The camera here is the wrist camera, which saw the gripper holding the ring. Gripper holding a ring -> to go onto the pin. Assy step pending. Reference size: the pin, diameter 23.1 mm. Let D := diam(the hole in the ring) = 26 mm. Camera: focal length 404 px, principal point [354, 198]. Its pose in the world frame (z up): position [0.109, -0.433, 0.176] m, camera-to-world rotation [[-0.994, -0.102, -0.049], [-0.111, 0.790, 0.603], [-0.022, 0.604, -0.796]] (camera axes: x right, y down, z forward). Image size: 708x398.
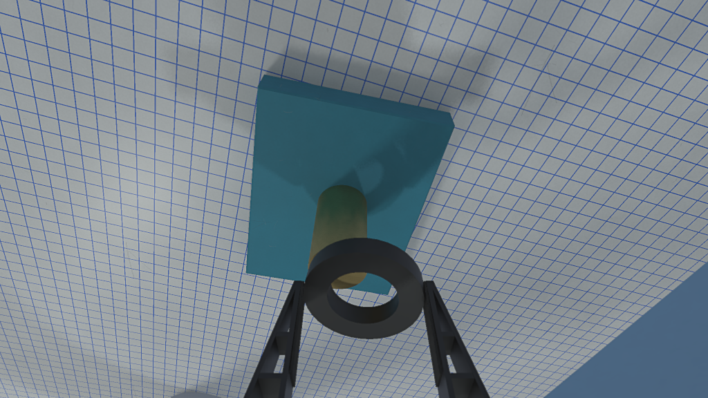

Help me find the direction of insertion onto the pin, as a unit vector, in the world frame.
[0.00, 0.00, -1.00]

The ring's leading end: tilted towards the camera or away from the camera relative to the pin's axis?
Away

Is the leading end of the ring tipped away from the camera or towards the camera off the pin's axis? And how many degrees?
4 degrees away

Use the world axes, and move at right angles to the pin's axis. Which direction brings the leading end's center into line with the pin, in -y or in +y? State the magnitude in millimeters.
0 mm

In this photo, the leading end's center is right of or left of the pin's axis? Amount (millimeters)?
11 mm right

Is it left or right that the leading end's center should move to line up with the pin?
Left

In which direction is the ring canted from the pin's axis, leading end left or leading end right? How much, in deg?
5 degrees right

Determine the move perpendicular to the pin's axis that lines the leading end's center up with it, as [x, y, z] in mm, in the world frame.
[10.5, 0.4, 0.0]

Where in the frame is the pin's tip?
[337, 269]

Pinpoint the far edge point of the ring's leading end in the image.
[361, 321]

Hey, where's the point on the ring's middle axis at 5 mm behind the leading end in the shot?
[363, 292]

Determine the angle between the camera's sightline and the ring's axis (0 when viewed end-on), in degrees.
45

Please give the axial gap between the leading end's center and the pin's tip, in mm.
6

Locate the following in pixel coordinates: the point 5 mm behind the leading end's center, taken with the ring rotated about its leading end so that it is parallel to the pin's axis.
[364, 293]

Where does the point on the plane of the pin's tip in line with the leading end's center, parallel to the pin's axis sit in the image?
[364, 271]

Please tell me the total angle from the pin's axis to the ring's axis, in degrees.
6
